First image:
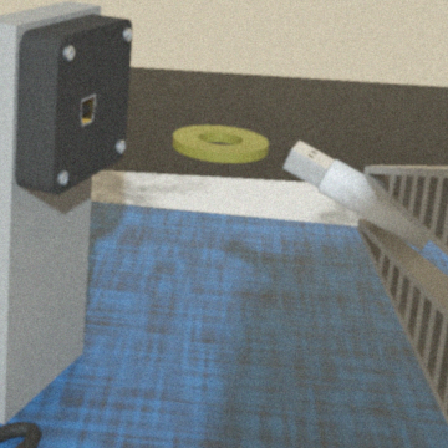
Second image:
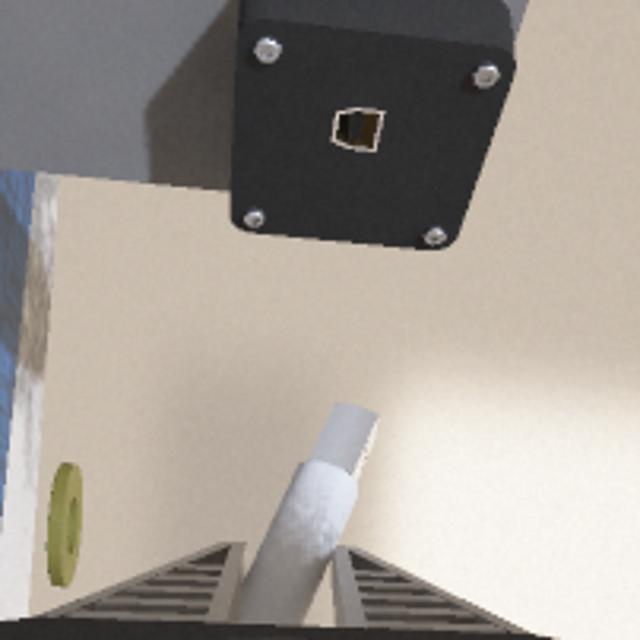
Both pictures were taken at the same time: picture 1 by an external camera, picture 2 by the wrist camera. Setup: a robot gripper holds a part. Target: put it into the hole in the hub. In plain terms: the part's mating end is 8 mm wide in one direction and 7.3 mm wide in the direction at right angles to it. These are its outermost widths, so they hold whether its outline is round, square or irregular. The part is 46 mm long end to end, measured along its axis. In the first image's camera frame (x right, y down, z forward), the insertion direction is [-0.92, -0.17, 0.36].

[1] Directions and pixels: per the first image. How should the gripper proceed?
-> Tilt the part's rear end 19 deg up in the image and 7 deg towards the camera, pivoting on its tip. Turn it 4 deg clockwise, as seen from its rear end. Shift the part 2 mm up in the image and 4 mm away from the camera. Then push it straight in.
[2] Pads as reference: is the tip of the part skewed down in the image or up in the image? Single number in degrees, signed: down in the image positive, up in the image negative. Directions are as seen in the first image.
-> -20
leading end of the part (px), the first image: (290, 154)
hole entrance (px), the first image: (87, 110)
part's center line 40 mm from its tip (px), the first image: (412, 224)
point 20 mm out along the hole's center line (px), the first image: (143, 120)
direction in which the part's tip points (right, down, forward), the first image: [-0.84, -0.49, 0.22]
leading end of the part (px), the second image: (355, 418)
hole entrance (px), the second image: (356, 129)
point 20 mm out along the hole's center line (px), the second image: (356, 205)
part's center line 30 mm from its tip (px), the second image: (284, 579)
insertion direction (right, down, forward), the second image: [0.02, -0.90, 0.44]
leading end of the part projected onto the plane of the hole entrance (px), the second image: (356, 110)
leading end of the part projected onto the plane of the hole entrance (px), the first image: (81, 115)
